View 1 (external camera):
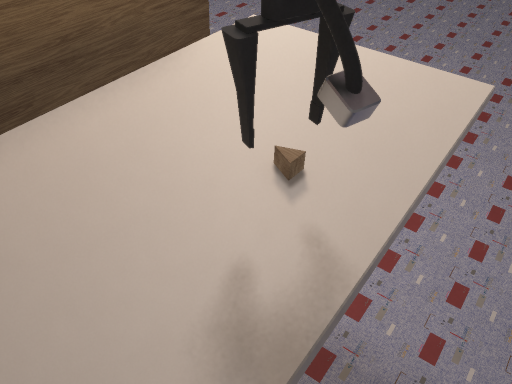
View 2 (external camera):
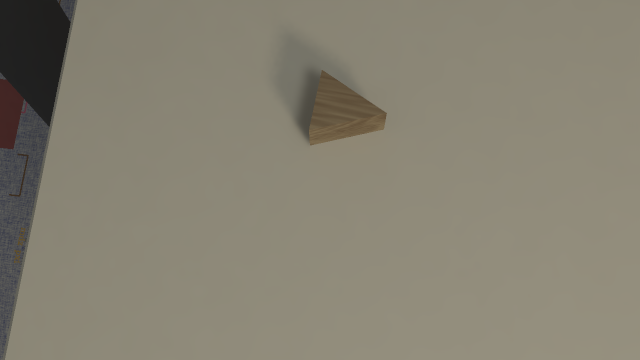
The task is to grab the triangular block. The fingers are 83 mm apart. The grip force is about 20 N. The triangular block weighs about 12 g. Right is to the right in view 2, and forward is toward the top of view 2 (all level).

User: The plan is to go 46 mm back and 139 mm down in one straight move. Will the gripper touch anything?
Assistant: Yes.
